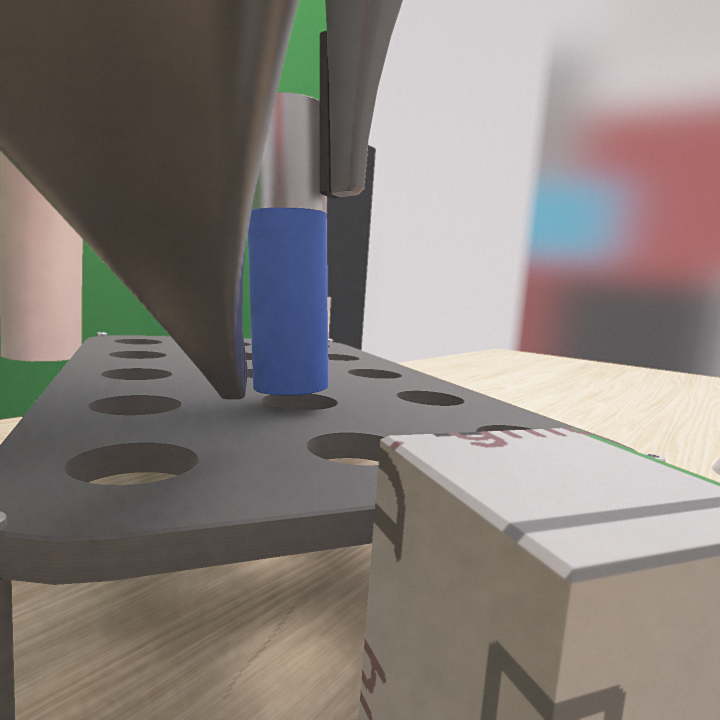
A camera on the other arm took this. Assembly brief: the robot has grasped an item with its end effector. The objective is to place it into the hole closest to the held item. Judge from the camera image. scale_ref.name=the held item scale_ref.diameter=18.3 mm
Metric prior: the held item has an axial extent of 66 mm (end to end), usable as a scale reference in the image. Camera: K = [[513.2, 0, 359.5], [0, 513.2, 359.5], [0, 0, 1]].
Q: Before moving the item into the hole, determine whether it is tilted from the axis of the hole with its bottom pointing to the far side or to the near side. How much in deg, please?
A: 1 deg to the far side

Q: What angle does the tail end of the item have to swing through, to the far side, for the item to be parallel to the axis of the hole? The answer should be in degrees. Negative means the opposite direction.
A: 1
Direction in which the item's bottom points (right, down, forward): [0.00, 0.99, 0.16]
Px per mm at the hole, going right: 3.8
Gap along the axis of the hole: 5.0 mm
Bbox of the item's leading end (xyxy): [253, 380, 328, 396]
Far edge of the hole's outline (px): (300, 392)
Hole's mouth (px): (300, 400)
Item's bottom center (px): (291, 387)
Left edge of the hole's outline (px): (262, 399)
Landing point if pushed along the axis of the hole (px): (290, 407)

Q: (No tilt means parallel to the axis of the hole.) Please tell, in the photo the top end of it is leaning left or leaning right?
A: left

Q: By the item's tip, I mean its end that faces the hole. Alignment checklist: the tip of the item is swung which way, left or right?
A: right

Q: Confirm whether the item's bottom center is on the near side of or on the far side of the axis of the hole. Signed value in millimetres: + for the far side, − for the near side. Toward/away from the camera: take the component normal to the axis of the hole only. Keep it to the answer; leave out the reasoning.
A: -8.3

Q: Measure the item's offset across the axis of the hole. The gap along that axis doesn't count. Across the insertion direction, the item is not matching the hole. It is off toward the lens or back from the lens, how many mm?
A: Toward the lens, 8.3 mm.
